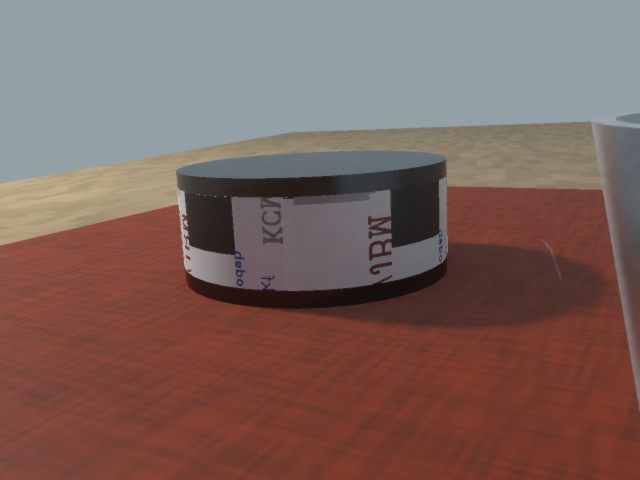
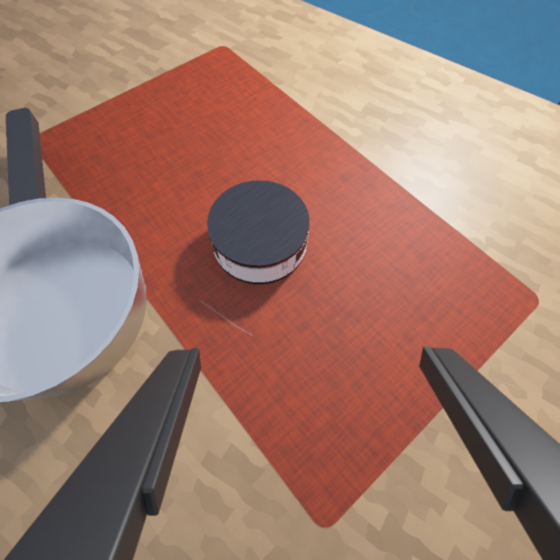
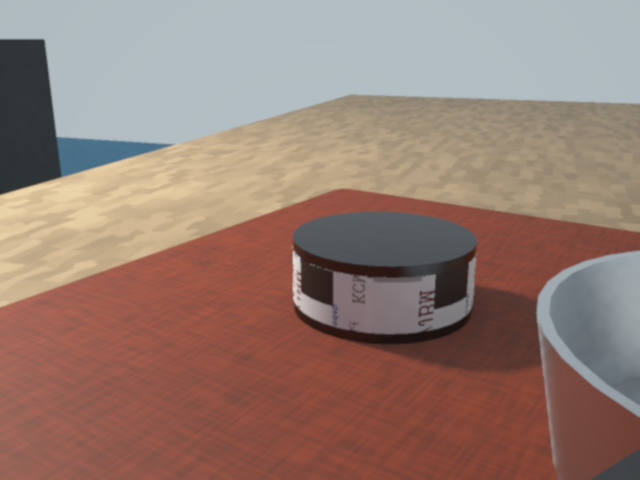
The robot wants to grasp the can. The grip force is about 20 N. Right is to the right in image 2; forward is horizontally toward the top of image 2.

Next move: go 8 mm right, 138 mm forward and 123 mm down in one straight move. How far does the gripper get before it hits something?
All the way
